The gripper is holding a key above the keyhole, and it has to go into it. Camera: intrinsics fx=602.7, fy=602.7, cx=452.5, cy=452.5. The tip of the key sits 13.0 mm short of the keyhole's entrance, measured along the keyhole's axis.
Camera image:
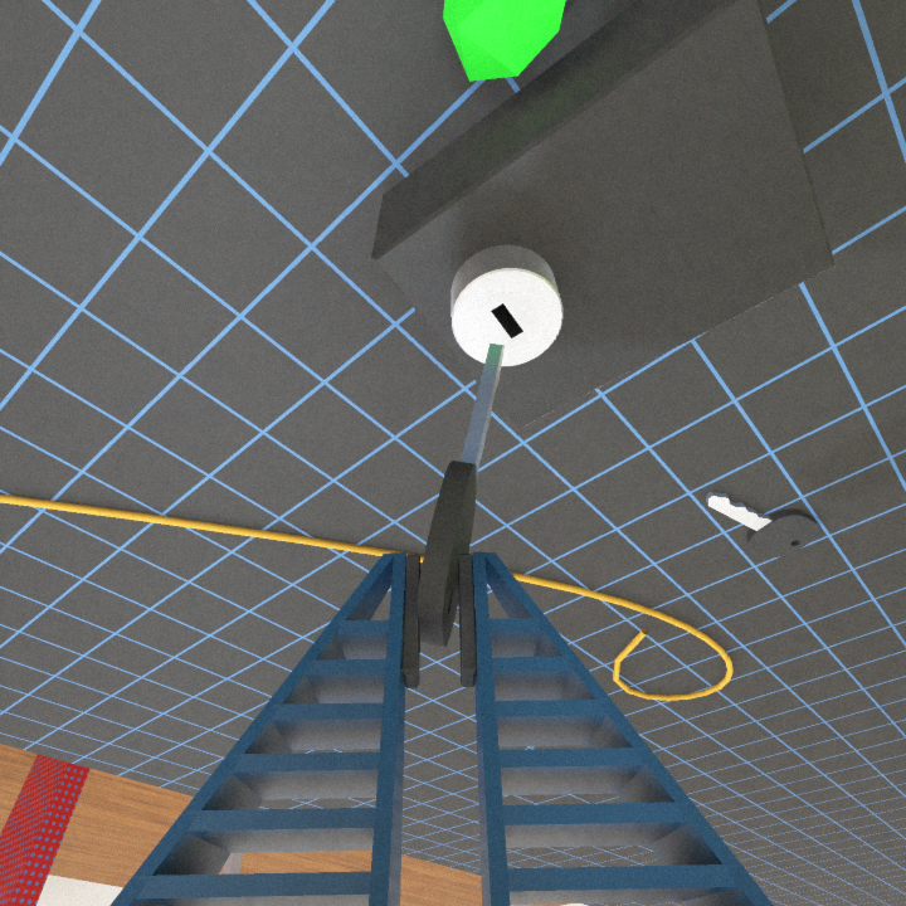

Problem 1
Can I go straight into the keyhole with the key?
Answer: Not yet. Tilt the key's back end 14° right and 8° to the near side, pivoting on its tip. Twist it 35° counterclockwise, as seen from its back end. Move the key 2.8 mm right and 2.1 mm to the far side. Then push it straight in.

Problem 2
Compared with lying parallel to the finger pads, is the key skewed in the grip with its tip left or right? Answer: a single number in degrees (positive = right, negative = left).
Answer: 13

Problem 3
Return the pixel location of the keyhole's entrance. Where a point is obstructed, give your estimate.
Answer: (507, 321)

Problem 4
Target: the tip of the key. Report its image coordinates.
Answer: (497, 348)

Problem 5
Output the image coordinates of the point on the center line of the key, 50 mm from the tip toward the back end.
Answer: (444, 574)

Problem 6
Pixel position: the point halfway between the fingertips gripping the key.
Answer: (439, 563)

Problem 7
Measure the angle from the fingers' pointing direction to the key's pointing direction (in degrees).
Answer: 13°

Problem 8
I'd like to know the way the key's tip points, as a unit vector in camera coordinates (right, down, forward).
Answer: [0.20, -0.79, 0.58]

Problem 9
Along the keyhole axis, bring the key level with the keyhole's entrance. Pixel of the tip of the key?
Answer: (493, 315)
